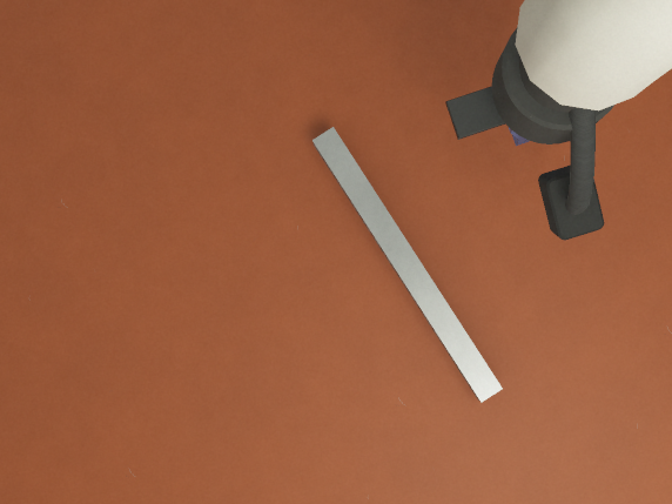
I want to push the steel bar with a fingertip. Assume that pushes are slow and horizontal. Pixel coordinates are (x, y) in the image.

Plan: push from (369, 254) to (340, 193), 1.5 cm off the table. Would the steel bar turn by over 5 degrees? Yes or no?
No
